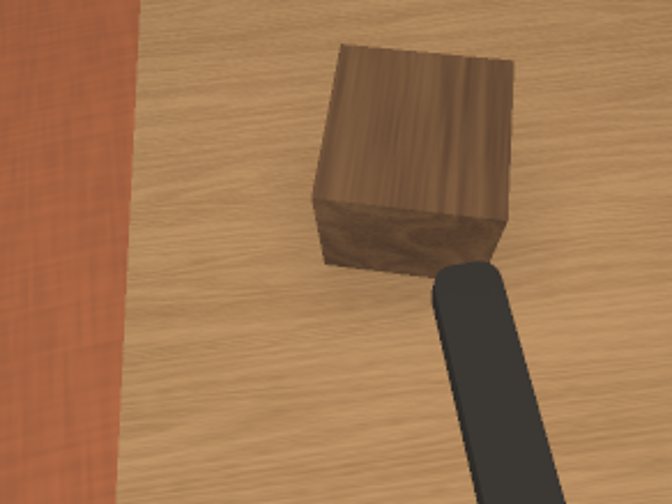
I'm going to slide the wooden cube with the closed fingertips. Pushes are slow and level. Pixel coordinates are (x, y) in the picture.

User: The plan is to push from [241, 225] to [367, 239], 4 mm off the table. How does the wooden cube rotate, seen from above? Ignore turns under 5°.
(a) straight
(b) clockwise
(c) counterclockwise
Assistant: c
